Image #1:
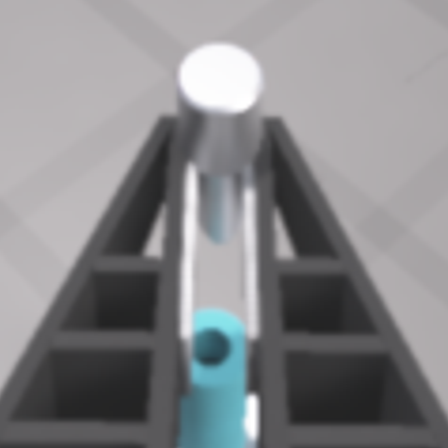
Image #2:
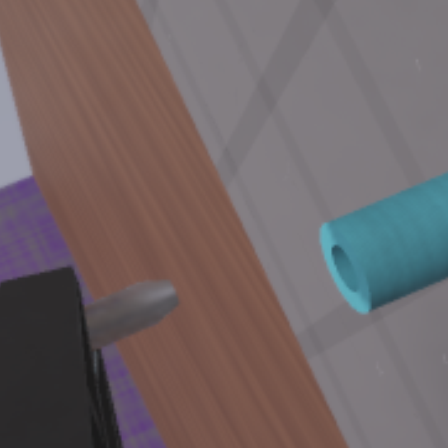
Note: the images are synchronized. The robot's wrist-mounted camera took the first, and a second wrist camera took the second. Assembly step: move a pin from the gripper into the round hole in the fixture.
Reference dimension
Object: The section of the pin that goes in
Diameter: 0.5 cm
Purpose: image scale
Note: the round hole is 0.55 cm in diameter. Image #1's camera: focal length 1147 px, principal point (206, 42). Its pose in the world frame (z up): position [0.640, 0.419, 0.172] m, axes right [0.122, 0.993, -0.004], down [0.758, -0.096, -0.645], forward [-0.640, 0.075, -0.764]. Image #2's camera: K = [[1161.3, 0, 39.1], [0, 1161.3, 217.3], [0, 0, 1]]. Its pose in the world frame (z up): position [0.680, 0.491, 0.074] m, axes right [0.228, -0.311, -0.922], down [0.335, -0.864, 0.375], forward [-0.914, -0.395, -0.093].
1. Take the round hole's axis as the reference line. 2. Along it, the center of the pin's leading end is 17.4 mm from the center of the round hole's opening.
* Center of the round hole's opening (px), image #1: (210, 347)
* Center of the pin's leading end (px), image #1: (220, 234)
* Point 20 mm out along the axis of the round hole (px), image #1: (210, 269)
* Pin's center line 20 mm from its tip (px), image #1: (219, 138)
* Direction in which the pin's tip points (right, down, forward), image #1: [0.01, 0.64, 0.77]
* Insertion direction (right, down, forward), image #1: [0.00, 0.64, 0.76]
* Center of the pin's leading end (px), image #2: (173, 292)
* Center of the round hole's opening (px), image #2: (344, 268)
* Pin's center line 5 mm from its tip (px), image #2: (131, 310)
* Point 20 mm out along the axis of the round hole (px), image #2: (174, 339)
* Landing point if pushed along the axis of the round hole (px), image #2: (315, 232)
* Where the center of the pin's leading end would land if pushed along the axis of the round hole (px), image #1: (220, 302)
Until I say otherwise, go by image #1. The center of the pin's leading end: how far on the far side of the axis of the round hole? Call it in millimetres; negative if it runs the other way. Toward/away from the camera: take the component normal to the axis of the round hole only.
+6.2
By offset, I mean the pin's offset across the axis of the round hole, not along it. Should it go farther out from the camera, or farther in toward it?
Farther in toward the camera, 6.2 mm.
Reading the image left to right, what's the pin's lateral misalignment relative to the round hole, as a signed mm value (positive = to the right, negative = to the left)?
+1.2 mm
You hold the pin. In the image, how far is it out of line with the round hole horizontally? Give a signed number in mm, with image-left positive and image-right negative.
-1.2 mm
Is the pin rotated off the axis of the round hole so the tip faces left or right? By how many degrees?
0.5 degrees right
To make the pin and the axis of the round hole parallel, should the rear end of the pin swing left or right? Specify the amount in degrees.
0.5 degrees right
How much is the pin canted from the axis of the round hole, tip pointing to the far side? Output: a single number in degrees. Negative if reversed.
+0.3
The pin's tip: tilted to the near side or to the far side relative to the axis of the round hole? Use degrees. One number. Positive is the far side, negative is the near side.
+0.3
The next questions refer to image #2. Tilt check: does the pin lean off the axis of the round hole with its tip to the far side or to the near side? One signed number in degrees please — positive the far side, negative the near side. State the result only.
-0.1
